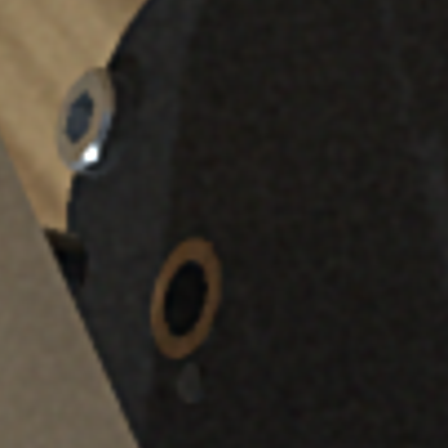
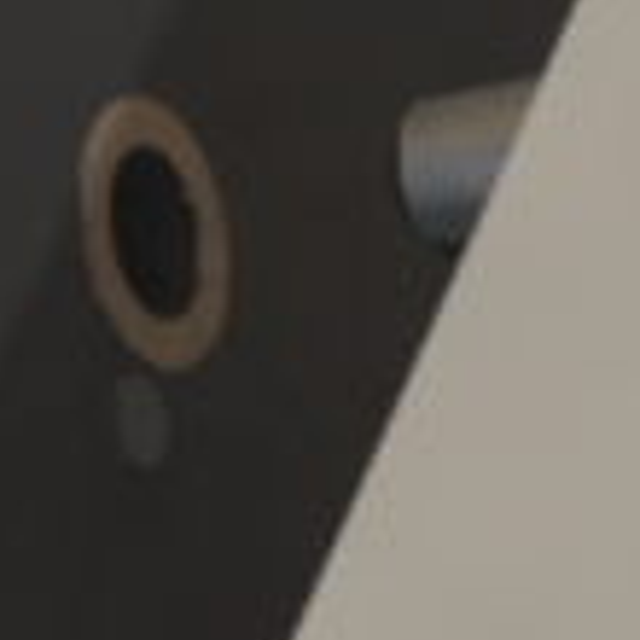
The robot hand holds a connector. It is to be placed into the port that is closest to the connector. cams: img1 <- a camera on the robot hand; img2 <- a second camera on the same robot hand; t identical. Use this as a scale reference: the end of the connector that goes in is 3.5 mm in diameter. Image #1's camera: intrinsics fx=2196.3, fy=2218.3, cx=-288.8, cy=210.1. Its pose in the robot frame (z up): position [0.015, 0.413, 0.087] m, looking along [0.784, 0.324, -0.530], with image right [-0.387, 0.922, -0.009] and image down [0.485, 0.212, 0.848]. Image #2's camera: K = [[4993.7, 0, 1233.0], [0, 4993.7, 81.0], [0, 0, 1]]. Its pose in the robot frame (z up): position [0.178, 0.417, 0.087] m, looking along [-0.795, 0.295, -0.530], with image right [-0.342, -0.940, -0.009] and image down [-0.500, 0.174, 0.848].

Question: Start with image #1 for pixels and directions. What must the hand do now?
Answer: It's lined up and straight, so slide it straight in.
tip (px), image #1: [75, 269]
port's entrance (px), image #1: [185, 298]
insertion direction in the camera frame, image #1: [0.92, 0.21, 0.32]
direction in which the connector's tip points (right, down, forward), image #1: [0.92, 0.21, 0.32]
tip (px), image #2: [417, 181]
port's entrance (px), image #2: [154, 233]
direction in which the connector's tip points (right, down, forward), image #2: [-0.94, 0.17, 0.29]
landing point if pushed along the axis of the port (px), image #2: [157, 230]
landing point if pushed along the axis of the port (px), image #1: [186, 296]
